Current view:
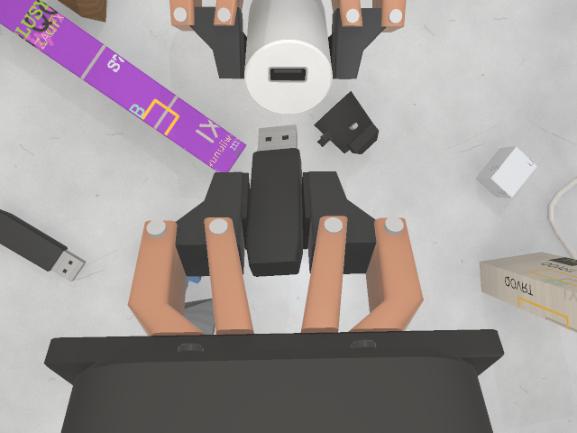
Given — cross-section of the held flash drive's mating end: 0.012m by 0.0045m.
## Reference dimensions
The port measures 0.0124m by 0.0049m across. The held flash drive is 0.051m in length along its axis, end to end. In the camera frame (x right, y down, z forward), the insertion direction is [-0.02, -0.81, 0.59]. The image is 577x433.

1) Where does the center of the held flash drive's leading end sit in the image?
x=278, y=131

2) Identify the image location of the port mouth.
x=287, y=74

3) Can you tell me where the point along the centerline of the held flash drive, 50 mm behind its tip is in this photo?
x=274, y=266

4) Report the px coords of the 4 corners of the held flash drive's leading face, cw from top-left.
x=258, y=127, x=295, y=124, x=297, y=134, x=261, y=137

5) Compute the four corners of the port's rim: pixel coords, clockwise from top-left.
x=270, y=68, x=305, y=68, x=305, y=80, x=270, y=80

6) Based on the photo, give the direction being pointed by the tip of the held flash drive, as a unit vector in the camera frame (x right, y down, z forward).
[0.01, -0.81, 0.59]

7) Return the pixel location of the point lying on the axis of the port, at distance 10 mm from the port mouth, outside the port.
x=288, y=92

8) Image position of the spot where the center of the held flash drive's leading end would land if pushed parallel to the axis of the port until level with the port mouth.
x=278, y=82

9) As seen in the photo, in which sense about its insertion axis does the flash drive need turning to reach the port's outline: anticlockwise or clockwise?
clockwise

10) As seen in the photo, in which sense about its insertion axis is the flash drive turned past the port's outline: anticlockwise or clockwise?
anticlockwise

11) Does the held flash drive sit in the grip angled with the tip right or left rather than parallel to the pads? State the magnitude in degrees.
right, 1.9 deg

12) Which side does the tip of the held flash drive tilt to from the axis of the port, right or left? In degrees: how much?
right, 1.3 deg

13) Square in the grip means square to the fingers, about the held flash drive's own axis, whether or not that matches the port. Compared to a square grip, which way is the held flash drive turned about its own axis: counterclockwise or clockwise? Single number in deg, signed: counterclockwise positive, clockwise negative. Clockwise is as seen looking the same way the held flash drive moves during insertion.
+8.6

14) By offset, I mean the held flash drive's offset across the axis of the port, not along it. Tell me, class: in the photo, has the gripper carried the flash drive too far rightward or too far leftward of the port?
It has carried it too far leftward.

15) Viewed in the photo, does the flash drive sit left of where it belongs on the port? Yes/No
Yes

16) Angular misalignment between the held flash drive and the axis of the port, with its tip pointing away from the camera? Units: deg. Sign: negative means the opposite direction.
-0.2

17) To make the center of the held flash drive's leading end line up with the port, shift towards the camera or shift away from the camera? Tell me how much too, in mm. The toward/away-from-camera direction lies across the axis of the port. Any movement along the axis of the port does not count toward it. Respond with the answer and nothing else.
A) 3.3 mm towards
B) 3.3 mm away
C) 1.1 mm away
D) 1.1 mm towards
A
